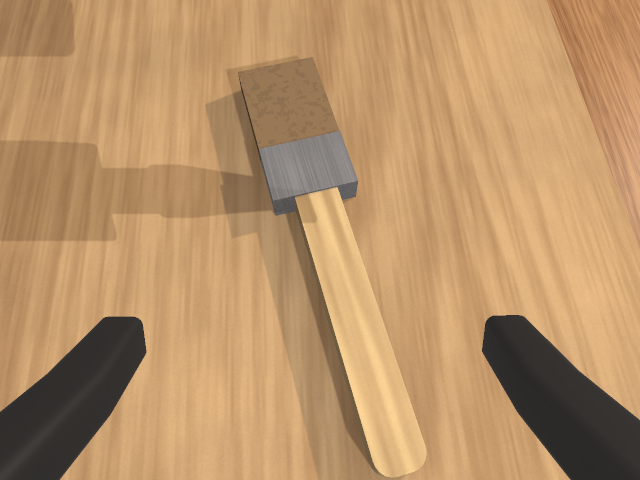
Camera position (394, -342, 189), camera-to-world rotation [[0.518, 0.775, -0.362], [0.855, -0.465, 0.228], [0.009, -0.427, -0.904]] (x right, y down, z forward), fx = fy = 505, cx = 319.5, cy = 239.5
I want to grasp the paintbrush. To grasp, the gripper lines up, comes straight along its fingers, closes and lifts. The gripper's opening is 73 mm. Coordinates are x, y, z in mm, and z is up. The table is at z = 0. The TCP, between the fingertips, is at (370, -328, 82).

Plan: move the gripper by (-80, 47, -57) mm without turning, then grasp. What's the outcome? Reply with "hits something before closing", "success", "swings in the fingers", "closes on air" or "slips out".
closes on air

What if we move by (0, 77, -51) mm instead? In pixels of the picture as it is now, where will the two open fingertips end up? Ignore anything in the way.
(400, 261) and (613, 260)

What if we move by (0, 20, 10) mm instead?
(220, 276) and (572, 276)
